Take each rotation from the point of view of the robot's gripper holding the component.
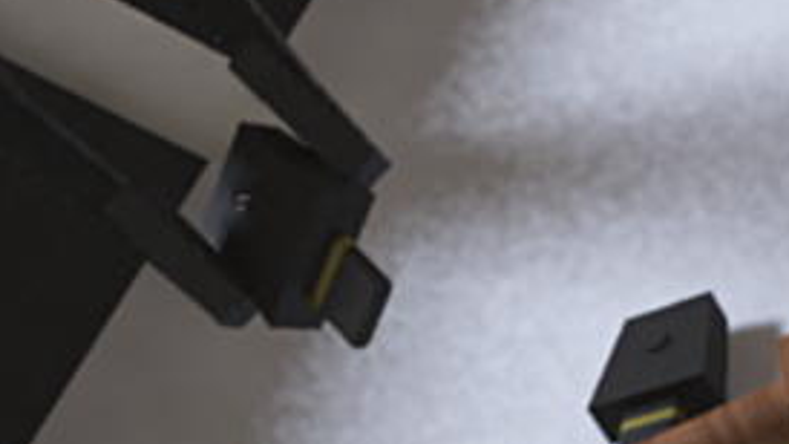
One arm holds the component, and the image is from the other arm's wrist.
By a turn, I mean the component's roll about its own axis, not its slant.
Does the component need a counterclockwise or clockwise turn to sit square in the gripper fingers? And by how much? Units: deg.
Counterclockwise, 25°

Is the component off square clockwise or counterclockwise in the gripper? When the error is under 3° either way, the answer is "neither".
Clockwise
